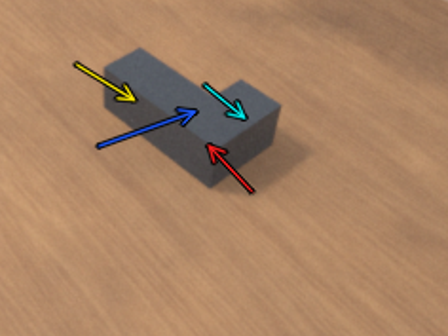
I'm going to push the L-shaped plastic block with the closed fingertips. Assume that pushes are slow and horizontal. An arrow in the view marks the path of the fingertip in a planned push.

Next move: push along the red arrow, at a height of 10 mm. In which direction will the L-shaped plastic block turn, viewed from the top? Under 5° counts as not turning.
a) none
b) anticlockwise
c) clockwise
a
